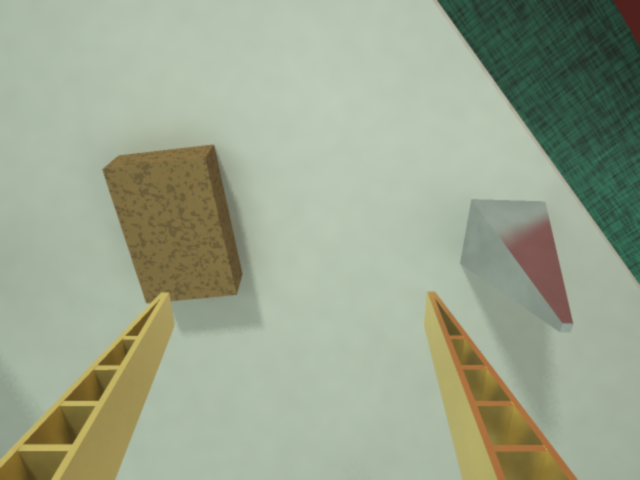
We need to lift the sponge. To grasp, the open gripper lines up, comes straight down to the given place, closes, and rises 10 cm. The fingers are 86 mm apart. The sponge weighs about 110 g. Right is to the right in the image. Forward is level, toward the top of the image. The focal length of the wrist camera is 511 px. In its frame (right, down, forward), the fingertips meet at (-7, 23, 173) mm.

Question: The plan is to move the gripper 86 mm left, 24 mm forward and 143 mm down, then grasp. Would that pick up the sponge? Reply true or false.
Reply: false

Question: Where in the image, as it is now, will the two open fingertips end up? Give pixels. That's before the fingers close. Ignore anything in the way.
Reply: (83, 129) and (233, 128)

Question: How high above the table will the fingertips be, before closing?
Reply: 15 mm
